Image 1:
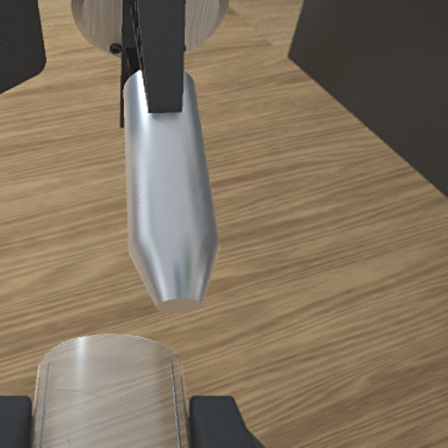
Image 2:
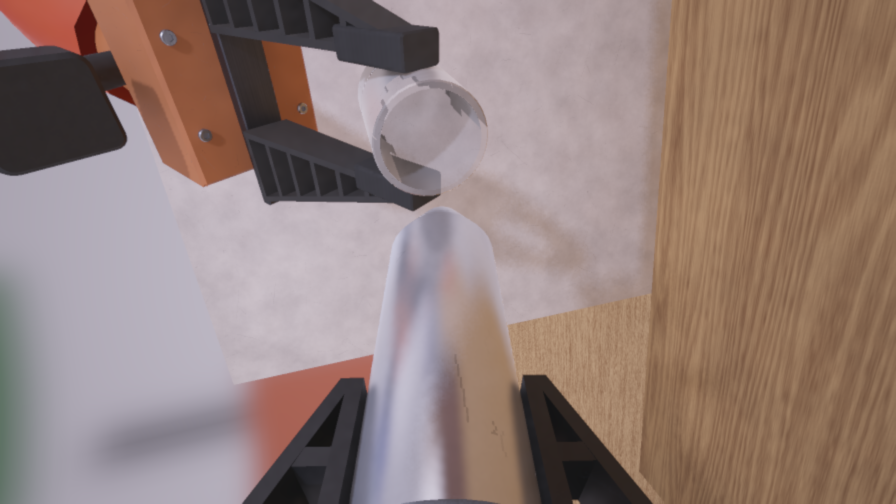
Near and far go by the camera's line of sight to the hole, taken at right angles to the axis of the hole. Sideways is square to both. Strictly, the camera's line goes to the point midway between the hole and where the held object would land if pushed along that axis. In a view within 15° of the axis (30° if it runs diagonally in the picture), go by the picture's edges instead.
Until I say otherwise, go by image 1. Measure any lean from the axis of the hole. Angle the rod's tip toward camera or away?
toward
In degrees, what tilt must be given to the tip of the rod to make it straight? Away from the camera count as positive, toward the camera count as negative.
-14°
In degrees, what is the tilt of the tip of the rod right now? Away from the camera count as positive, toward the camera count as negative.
+14°
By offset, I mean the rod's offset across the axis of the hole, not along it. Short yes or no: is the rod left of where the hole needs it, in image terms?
No
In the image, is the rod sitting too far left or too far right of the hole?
Right
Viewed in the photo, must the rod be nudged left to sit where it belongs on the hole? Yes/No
Yes
